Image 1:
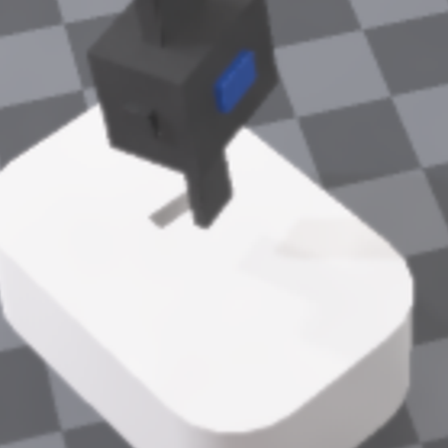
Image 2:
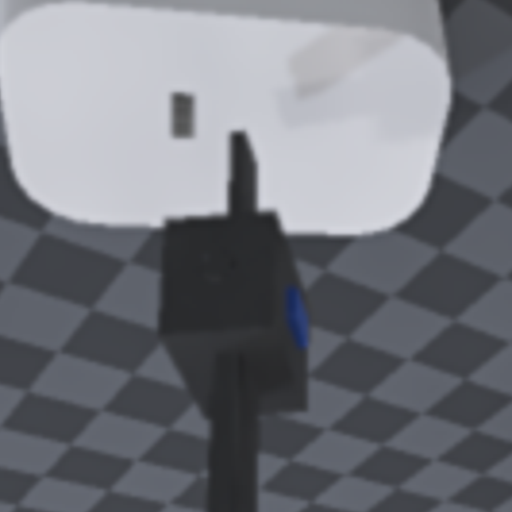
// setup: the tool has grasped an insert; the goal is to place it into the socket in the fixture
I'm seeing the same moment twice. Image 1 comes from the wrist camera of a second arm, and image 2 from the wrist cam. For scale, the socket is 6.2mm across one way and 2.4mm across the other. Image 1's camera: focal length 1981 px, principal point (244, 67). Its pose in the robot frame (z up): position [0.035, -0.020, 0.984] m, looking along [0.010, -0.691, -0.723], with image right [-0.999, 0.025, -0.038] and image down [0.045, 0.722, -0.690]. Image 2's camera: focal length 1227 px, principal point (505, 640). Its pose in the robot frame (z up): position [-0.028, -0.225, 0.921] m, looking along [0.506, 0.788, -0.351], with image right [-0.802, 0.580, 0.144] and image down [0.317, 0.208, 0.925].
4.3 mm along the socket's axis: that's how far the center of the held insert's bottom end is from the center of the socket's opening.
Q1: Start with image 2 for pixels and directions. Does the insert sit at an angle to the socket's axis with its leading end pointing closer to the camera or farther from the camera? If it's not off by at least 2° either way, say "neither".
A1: neither
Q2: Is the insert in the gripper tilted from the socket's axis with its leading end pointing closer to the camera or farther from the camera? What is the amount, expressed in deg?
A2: closer, 1°
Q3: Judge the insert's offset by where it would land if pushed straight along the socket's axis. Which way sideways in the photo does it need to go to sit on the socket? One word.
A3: left
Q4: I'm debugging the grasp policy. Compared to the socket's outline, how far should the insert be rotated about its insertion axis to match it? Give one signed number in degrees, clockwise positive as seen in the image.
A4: 17°
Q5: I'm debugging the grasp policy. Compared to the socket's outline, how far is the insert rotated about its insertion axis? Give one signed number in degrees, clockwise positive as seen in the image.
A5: -17°
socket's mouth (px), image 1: (176, 208)
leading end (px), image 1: (214, 211)
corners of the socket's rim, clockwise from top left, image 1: (146, 217), (191, 186), (205, 198), (161, 230)
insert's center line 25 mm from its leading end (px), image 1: (179, 34)
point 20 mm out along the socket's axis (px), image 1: (163, 79)
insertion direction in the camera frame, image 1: [0.04, 0.69, 0.72]
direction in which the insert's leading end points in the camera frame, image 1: [0.12, 0.72, 0.68]
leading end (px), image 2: (244, 148)
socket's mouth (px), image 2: (182, 116)
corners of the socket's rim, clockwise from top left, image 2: (170, 92), (195, 94), (194, 139), (171, 138)
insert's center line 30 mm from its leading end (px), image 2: (236, 402)
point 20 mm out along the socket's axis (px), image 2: (193, 275)
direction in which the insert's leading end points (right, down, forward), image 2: [-0.05, -0.94, 0.35]
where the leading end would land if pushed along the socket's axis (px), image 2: (241, 116)
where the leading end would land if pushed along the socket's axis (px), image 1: (216, 237)
